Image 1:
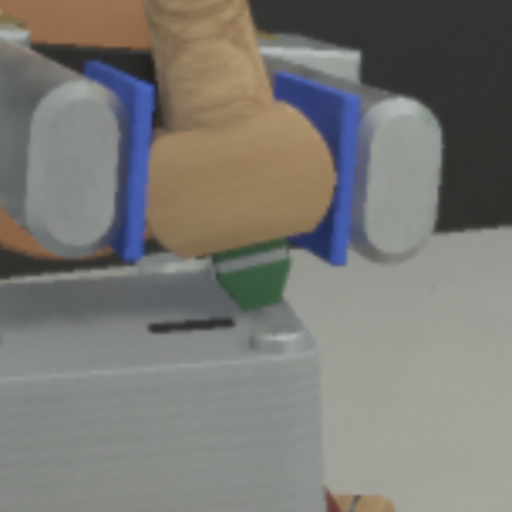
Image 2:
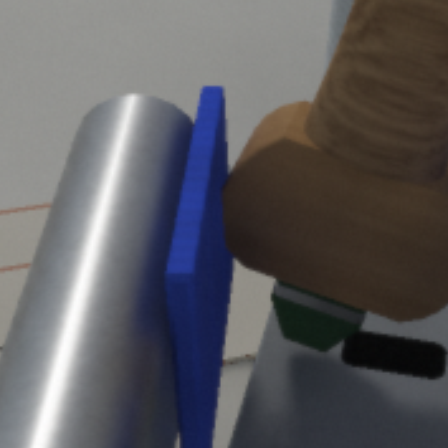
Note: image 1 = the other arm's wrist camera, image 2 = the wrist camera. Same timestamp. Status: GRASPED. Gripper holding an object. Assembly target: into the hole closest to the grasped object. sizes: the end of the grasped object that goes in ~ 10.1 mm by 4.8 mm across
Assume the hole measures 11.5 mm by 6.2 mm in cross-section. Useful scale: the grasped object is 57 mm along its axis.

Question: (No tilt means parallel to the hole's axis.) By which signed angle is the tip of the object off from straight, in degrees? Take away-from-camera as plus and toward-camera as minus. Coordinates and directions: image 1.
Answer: +2°

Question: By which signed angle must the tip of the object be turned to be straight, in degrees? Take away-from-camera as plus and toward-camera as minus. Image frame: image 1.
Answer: -2°

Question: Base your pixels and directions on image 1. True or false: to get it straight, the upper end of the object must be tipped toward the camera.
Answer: False

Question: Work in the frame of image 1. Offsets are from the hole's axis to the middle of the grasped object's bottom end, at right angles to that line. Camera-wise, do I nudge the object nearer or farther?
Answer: nearer

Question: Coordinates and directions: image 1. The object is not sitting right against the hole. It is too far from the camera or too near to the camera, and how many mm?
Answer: Too far from the camera, by 3 mm.

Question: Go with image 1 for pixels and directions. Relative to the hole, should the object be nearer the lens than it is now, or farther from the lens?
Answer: Nearer

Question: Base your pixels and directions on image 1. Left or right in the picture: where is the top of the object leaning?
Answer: Left

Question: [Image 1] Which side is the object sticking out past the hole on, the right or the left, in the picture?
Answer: right

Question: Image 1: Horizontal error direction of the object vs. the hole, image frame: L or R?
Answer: R
